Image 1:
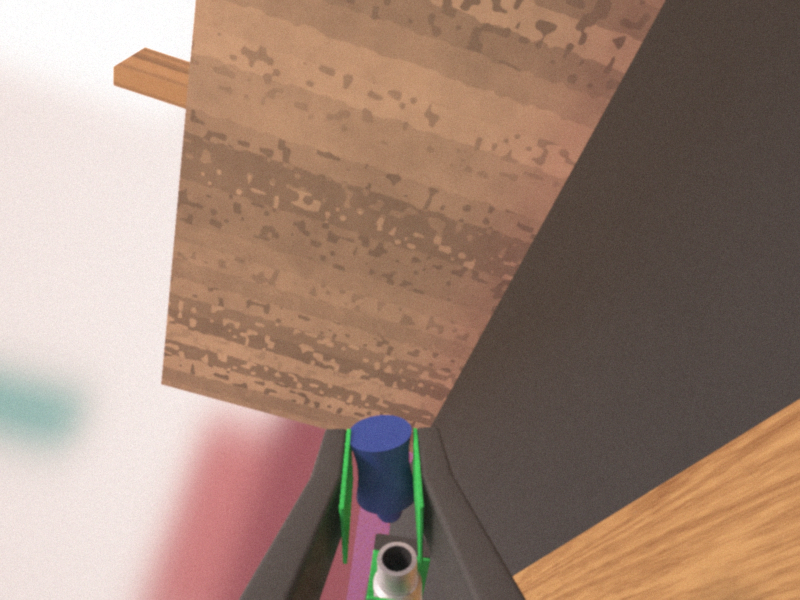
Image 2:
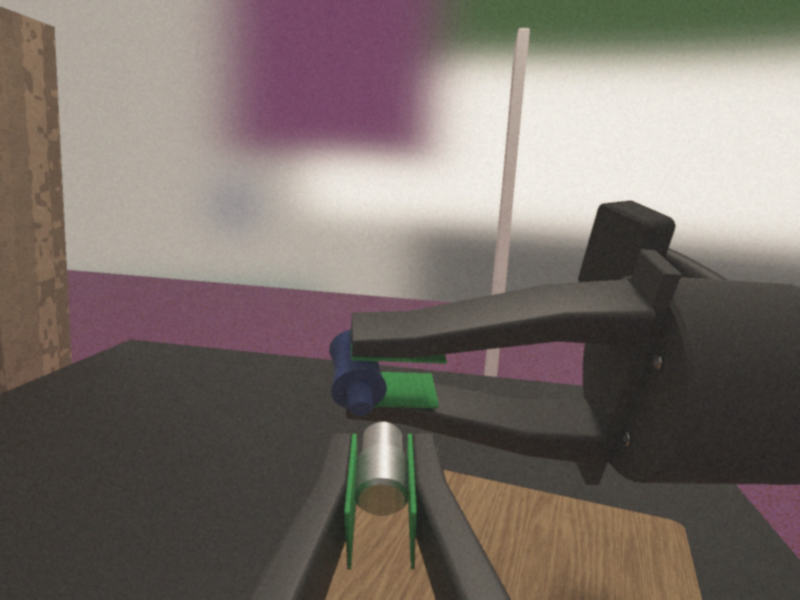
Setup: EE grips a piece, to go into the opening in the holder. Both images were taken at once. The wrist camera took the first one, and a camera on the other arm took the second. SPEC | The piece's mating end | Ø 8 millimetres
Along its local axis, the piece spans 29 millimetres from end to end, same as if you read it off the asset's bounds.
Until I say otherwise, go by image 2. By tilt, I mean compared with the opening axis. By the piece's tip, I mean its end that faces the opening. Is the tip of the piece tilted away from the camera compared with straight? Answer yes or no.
yes

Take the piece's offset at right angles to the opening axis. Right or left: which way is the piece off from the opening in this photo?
It's off to the left.

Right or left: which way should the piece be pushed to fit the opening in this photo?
It should be pushed to the right.

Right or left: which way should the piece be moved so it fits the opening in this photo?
right

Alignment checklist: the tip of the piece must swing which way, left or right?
left

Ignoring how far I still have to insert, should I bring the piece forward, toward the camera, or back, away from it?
I should bring it back.

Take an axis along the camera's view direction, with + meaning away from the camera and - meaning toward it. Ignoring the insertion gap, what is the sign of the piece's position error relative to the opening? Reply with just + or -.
-

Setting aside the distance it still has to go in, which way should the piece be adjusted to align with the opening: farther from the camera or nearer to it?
Farther
